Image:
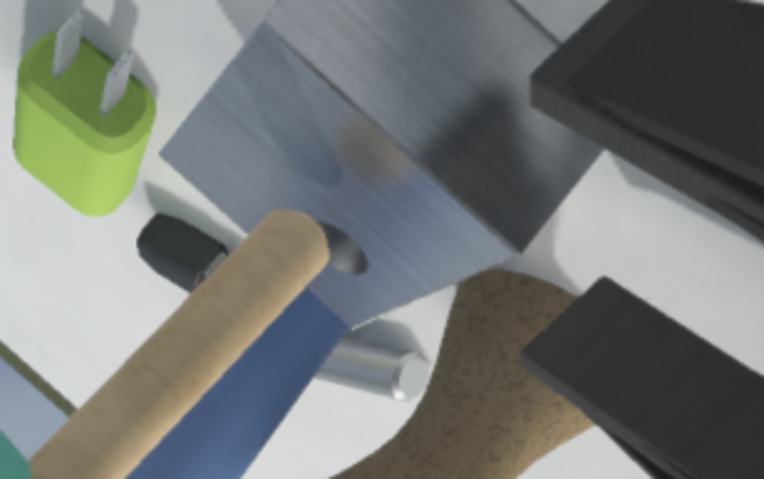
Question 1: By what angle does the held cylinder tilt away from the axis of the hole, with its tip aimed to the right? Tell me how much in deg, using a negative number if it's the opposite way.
3
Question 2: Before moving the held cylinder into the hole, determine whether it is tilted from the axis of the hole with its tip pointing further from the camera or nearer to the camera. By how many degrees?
8 degrees further
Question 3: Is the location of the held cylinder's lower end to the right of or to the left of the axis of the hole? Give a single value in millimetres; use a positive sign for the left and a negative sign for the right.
4.5
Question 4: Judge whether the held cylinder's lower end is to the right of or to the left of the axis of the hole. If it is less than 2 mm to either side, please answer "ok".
Left
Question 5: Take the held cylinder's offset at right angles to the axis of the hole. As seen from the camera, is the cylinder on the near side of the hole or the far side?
near
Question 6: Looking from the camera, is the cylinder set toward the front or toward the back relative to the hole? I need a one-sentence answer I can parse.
It is set toward the front.
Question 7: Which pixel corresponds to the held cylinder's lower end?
[304, 231]
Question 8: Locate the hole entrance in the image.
[335, 248]
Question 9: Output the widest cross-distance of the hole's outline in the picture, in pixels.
77
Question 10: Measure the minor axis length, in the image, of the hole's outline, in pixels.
35
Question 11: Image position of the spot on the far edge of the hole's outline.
[324, 260]
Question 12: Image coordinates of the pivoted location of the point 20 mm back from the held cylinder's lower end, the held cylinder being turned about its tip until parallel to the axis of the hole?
[208, 346]
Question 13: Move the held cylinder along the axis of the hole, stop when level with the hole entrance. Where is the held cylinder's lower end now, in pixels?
[332, 199]
